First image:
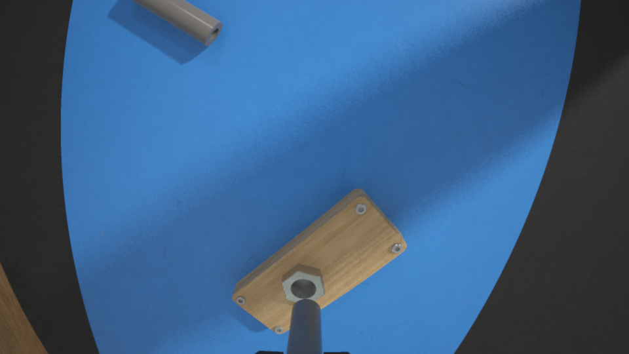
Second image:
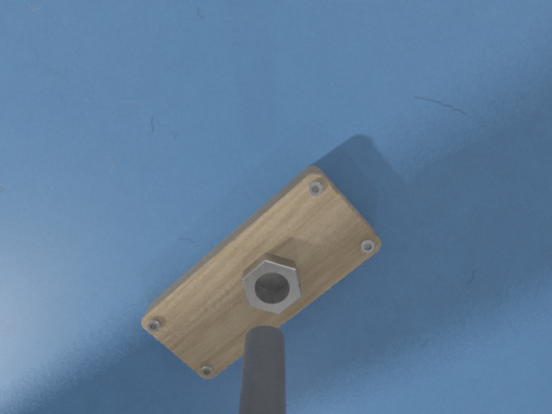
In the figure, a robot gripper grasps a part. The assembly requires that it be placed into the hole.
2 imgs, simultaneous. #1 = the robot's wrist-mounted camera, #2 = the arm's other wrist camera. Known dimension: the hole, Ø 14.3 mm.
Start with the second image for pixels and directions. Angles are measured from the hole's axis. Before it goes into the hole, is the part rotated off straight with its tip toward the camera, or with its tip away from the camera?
It's rotated with its tip toward the camera.
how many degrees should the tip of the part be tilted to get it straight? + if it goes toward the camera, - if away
-12°
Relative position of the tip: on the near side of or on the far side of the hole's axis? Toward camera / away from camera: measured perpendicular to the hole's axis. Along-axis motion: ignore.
far side
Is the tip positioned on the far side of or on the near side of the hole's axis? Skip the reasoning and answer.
far side
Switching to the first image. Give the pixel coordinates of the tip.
(306, 311)
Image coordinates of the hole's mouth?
(303, 289)
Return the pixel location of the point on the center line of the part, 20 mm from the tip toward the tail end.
(305, 334)
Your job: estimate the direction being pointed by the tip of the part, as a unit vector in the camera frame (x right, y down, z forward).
[0.00, -0.11, 0.99]
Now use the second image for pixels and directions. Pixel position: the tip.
(264, 339)
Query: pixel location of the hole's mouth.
(272, 288)
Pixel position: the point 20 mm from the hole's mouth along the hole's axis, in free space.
(271, 317)
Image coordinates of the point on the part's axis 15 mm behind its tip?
(263, 377)
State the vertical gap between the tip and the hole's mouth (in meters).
0.025
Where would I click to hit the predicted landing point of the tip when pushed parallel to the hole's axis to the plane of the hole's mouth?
(266, 301)
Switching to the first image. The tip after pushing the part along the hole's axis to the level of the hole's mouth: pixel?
(307, 280)
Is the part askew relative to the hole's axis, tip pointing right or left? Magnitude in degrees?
1° right
